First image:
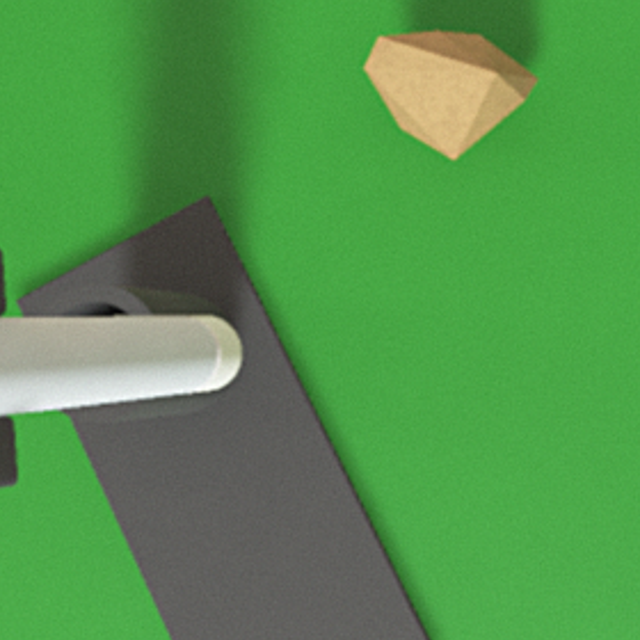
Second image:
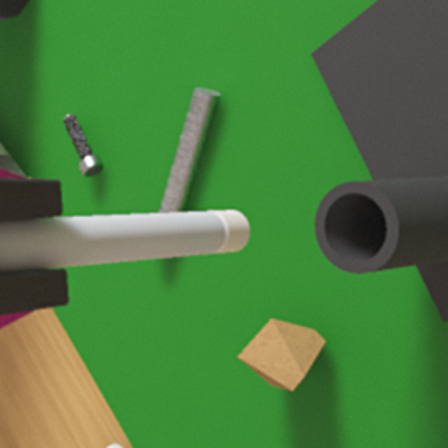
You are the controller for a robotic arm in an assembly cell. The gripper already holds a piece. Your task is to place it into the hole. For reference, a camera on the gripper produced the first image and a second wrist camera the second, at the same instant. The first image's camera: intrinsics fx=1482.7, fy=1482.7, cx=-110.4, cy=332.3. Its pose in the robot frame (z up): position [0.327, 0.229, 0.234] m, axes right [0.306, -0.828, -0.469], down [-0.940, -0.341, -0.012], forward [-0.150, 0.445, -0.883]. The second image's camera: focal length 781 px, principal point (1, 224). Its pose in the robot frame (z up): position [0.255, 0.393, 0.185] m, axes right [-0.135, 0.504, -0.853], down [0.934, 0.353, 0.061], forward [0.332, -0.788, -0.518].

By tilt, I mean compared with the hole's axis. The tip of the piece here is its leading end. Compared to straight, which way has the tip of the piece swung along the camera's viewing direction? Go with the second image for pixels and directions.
Away from the camera
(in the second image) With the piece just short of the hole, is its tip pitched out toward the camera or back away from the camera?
Back away from the camera
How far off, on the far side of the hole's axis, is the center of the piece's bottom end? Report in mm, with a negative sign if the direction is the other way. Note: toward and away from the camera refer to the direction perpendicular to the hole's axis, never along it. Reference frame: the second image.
20.6
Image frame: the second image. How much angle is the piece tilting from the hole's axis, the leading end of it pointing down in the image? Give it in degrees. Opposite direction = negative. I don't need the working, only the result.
1
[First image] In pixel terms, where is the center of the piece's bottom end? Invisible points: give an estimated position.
(208, 352)
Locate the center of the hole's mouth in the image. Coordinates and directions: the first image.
(95, 353)
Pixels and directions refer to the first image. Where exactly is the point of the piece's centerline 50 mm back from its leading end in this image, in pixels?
(30, 364)
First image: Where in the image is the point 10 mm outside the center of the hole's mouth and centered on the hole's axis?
(70, 353)
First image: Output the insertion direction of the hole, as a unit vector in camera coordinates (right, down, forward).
[0.47, 0.01, 0.88]
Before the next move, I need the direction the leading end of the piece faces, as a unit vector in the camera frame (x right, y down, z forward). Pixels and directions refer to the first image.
[0.54, -0.01, 0.84]
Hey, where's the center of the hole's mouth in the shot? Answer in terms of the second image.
(354, 227)
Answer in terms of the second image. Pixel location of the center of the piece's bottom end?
(235, 230)
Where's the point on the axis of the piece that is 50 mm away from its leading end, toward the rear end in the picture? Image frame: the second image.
(71, 241)
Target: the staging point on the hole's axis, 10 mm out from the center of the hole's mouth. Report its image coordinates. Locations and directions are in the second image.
(325, 230)
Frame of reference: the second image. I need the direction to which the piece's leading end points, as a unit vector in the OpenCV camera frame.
[0.81, -0.04, 0.59]
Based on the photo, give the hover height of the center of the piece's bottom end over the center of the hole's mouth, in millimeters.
14.1 mm
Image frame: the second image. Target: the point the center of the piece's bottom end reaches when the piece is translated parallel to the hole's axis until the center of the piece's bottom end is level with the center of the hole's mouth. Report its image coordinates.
(276, 227)
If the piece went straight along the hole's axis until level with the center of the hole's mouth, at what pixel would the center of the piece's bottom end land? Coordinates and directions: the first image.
(237, 352)
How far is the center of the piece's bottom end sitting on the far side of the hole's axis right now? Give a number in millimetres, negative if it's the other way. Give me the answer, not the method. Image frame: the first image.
-20.7
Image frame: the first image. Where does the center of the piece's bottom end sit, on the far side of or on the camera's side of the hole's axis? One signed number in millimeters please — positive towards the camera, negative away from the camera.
20.7
